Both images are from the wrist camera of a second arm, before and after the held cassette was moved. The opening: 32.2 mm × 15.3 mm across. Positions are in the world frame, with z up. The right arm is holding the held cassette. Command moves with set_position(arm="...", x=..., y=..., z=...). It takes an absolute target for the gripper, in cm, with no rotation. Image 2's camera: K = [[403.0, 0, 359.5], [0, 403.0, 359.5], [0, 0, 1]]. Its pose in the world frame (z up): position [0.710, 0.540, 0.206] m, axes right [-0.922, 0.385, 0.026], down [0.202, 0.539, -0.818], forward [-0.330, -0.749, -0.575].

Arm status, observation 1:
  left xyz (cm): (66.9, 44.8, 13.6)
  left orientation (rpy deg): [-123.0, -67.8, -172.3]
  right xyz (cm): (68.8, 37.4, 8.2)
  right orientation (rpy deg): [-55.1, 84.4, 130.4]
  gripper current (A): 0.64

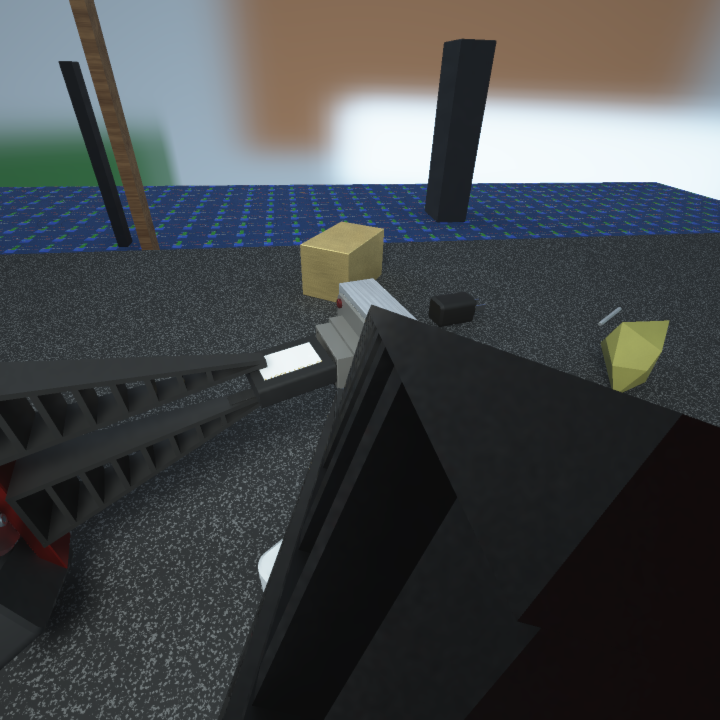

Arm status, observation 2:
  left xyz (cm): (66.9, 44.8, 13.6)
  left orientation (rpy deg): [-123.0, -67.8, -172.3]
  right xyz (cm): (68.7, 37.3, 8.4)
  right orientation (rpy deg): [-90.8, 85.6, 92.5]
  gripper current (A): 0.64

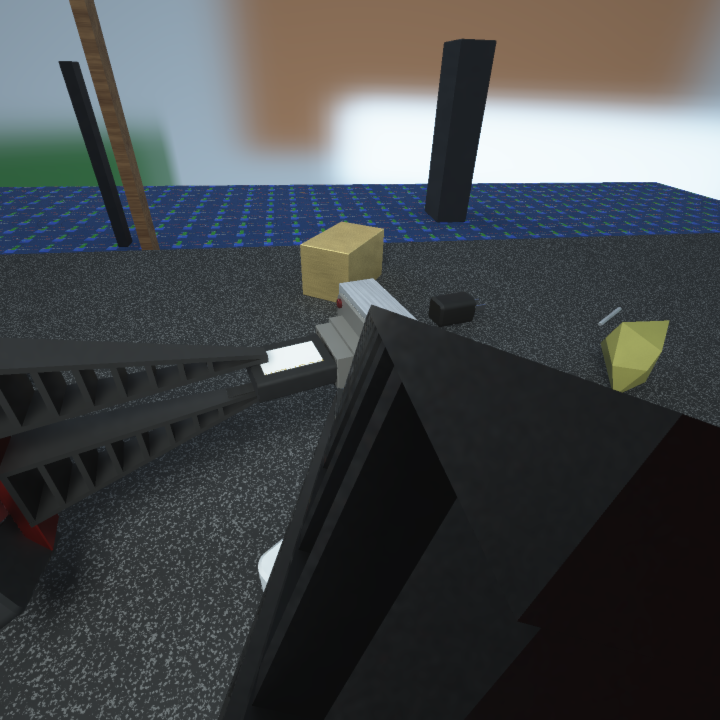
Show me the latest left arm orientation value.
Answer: [-123.0, -67.8, -172.3]

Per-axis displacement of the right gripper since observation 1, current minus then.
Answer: (-0.1, -0.1, 0.2)
